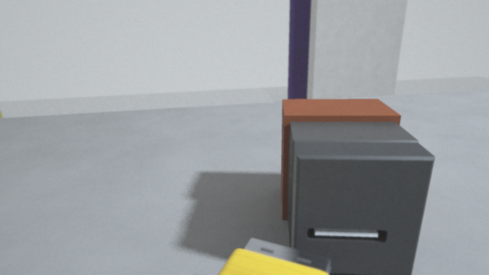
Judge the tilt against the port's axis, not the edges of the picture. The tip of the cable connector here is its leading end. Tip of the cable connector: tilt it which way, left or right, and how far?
19° to the left
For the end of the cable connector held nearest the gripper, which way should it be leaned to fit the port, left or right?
right
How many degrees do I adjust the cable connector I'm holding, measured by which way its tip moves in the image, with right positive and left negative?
-19°
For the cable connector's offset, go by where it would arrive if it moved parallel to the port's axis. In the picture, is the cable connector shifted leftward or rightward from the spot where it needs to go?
It's shifted leftward.
